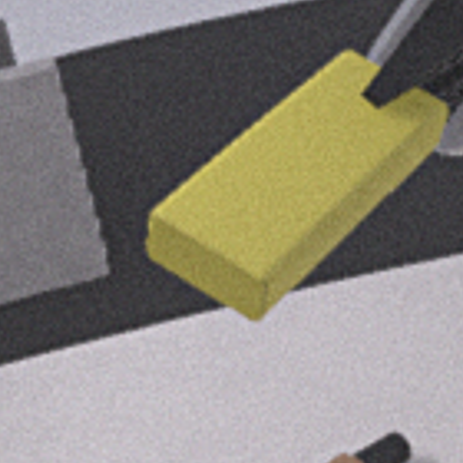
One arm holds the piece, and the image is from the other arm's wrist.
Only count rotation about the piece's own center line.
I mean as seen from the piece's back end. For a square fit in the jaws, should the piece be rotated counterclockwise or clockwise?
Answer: Counterclockwise

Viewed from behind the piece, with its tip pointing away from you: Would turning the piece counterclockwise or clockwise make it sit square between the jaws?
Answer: Counterclockwise

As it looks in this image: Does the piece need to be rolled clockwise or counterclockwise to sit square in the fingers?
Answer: Clockwise

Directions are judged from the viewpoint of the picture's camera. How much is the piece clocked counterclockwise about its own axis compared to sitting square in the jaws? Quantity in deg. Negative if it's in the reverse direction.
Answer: 15
